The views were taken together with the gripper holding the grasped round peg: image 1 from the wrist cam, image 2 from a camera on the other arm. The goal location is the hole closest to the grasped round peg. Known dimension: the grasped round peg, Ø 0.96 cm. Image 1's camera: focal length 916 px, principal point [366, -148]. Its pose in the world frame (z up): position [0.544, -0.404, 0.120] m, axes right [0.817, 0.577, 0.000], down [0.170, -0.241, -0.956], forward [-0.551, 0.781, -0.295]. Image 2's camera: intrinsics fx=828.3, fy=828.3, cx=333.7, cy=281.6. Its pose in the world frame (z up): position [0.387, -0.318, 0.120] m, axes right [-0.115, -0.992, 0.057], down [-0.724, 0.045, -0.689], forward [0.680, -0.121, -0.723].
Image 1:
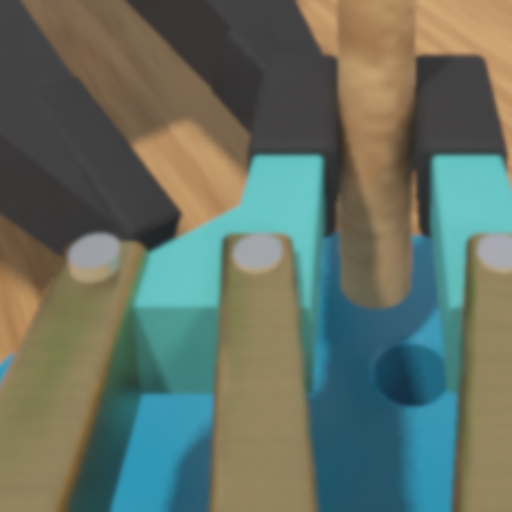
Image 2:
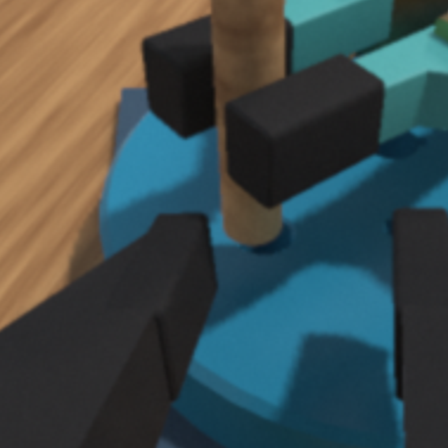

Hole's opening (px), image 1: [411, 370]
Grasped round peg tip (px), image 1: [375, 281]
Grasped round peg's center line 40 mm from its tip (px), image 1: [376, 12]
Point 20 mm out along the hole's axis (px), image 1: [413, 243]
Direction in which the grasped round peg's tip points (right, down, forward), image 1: [0.00, 0.96, 0.29]
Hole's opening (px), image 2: [264, 232]
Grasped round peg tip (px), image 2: [252, 224]
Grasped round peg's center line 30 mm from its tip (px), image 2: [249, 62]
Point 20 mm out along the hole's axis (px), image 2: [263, 140]
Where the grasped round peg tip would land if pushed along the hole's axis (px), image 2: [253, 262]
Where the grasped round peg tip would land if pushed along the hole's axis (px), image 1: [375, 333]
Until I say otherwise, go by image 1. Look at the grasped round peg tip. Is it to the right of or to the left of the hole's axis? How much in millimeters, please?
Left, 4.8 mm
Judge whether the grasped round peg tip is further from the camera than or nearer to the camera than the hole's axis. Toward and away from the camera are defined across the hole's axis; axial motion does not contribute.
Further
